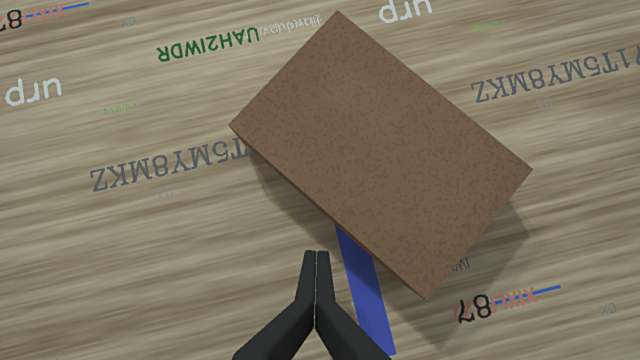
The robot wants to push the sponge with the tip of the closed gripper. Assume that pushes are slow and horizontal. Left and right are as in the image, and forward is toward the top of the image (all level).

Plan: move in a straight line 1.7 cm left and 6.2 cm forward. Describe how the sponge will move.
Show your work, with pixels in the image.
The push goes from (316, 265) to (275, 108).
In the image, it goes mostly up.
The center of mass is at (374, 154).
The push's line passes left of the center of mass.
Pushing up, left of the center of mass, turns it clockwise.
Answer: It slides, and turns clockwise by about 20° (seen from above).
